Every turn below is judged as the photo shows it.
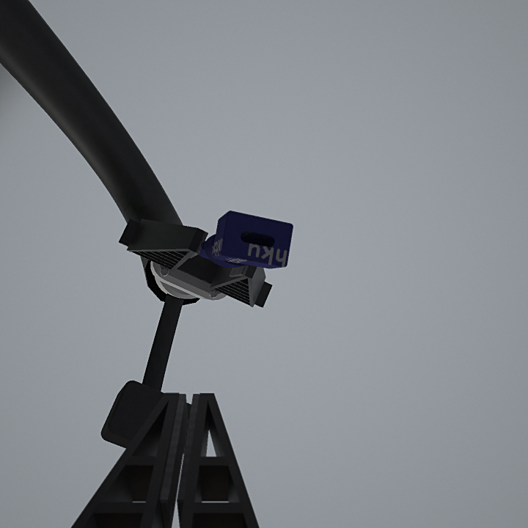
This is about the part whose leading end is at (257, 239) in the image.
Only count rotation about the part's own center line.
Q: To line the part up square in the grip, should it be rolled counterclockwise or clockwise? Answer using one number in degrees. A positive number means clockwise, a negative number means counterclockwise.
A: +15
